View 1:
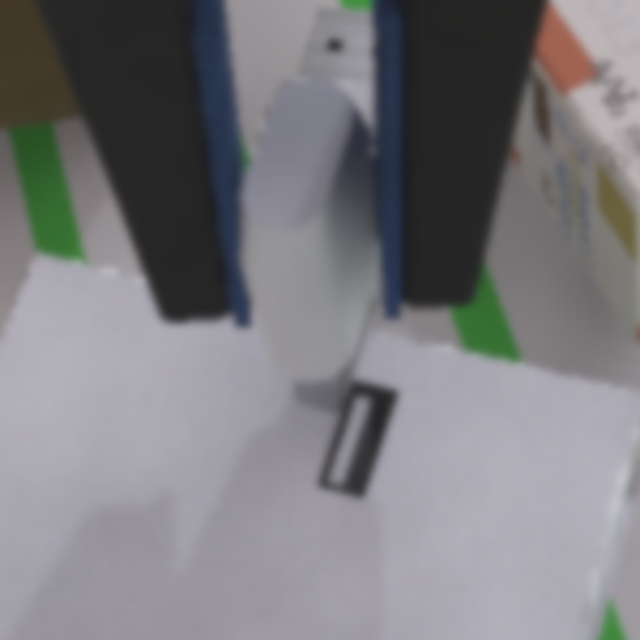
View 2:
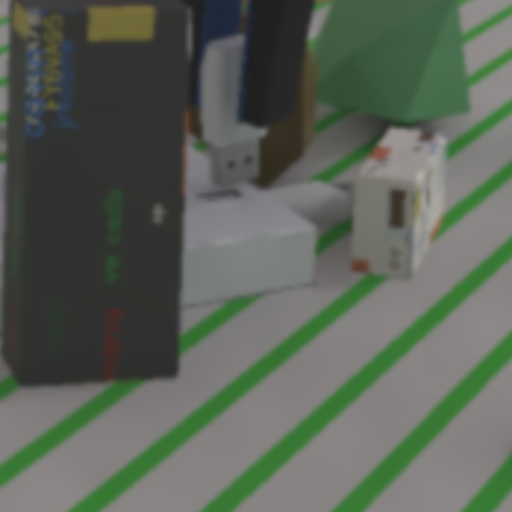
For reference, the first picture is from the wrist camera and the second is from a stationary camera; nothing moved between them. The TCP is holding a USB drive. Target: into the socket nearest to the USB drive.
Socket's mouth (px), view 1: (358, 438)
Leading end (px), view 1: (336, 354)
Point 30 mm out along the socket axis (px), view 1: (347, 262)
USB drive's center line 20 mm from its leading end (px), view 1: (317, 257)
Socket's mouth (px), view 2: (219, 195)
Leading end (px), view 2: (235, 179)
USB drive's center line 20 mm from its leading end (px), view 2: (234, 106)
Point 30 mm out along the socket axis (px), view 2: (230, 82)
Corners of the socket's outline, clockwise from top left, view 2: (193, 194), (234, 188), (245, 195), (204, 201)
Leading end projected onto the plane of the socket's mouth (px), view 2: (234, 185)
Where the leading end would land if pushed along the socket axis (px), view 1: (337, 363)
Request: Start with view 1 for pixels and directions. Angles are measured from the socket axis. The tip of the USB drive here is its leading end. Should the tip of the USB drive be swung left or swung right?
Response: It should be swung left.
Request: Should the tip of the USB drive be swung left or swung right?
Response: It should be swung left.
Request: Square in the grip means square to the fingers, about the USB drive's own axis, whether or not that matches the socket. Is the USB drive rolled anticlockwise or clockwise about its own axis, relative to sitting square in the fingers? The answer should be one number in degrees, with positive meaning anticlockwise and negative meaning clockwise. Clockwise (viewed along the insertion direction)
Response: -19
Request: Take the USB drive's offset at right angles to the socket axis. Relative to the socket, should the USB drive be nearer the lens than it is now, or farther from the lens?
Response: Nearer
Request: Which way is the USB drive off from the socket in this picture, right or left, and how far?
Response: Left, 1.5 mm
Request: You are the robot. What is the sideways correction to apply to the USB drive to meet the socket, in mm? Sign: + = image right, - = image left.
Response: +1.5 mm
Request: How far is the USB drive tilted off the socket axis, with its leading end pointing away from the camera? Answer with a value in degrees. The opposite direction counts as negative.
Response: +6
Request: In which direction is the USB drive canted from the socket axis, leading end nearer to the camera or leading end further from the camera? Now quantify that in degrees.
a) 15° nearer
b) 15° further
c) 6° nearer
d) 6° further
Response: d
